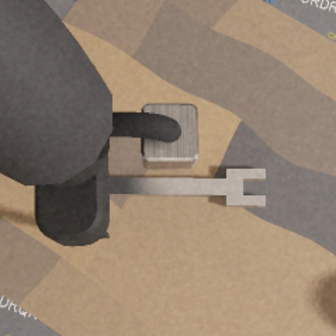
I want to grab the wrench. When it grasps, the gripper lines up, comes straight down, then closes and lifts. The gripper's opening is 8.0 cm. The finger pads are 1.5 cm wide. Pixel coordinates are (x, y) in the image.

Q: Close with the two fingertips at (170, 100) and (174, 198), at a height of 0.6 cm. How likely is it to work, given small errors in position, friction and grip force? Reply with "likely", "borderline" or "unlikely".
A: borderline
